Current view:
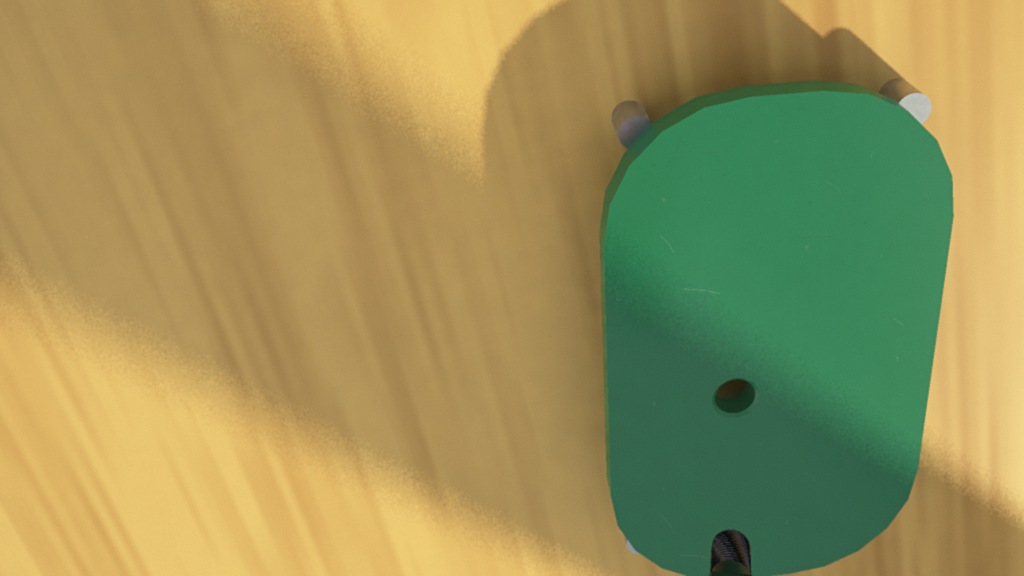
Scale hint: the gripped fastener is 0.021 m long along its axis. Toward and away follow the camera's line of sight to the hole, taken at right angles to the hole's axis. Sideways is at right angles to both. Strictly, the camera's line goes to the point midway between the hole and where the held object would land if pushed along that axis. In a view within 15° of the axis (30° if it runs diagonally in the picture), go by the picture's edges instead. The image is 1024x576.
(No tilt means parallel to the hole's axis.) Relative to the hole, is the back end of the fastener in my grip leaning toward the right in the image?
No

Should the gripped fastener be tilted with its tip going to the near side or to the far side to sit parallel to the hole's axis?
Near side

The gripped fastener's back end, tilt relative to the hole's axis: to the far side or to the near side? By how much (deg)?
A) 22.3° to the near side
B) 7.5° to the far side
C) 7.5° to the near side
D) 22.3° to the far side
A

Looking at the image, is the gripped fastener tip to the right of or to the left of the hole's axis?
Left
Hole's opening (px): [735, 398]
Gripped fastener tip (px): [730, 546]
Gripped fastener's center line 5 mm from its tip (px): [730, 562]
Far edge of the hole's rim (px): [741, 413]
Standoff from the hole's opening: 30 mm
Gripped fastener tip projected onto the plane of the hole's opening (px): [684, 415]
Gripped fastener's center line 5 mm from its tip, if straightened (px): [740, 573]
